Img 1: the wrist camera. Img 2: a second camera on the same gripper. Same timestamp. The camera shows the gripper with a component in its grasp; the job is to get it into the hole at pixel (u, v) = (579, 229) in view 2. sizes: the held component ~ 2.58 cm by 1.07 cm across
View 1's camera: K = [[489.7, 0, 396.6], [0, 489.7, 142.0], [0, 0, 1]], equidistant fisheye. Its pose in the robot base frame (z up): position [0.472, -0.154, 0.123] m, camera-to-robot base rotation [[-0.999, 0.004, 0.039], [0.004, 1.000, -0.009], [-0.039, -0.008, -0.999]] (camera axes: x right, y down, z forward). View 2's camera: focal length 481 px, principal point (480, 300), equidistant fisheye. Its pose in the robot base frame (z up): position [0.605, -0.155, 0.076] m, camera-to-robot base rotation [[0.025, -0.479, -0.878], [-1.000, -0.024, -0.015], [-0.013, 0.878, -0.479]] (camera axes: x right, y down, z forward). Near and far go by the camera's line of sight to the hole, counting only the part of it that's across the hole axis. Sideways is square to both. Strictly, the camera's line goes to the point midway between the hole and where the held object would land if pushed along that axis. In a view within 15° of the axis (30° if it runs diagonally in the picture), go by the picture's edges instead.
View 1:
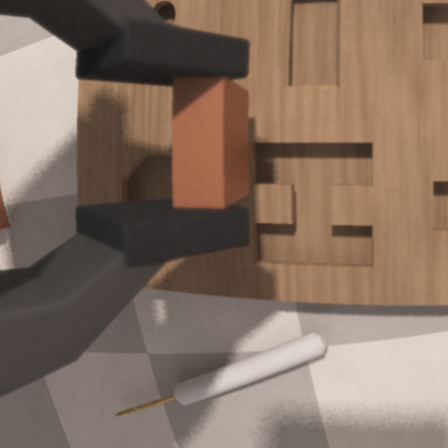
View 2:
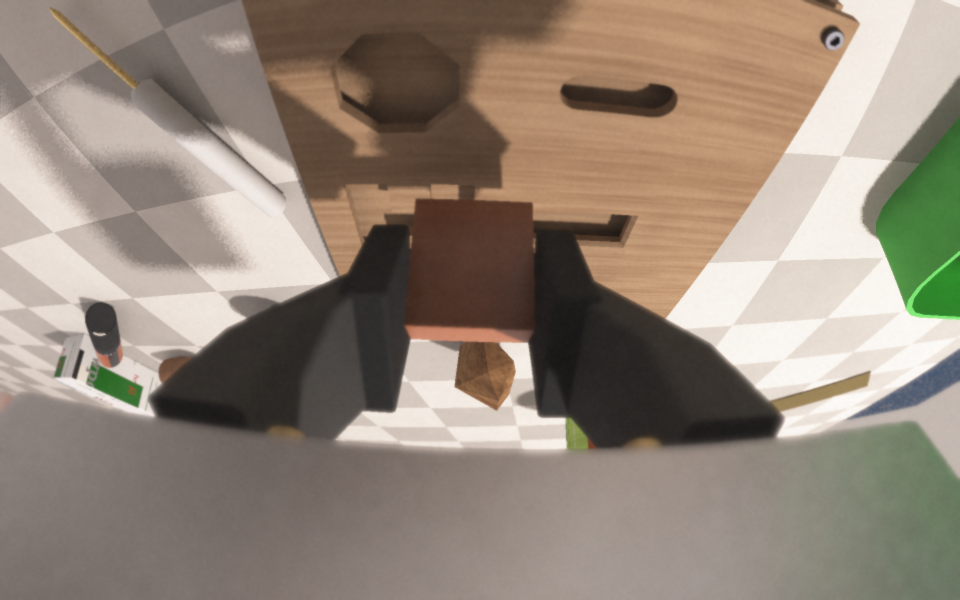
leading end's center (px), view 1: (228, 142)
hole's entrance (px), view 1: (311, 33)
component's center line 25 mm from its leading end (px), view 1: (202, 142)
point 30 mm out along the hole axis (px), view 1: (282, 1)
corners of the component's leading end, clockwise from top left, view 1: (208, 91), (249, 91), (249, 193), (208, 193)
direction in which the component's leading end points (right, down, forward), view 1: [-0.13, 0.00, 0.99]
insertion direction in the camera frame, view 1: [0.04, 0.01, 1.00]
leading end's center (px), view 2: (473, 211)
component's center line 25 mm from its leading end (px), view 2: (470, 316)
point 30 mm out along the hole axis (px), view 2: (590, 327)
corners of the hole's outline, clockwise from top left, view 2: (532, 212), (633, 218), (620, 245), (526, 241)
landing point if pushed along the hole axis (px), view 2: (474, 177)
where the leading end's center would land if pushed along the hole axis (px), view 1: (242, 142)
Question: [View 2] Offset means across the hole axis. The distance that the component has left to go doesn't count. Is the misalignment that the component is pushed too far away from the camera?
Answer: No
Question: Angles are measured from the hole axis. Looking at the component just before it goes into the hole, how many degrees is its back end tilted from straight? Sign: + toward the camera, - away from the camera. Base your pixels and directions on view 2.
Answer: -9.6°
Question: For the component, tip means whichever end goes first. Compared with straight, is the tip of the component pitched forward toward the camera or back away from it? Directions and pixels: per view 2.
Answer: The tip is pitched forward toward the camera.
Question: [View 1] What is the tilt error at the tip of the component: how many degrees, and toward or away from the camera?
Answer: 9.2° away from the camera
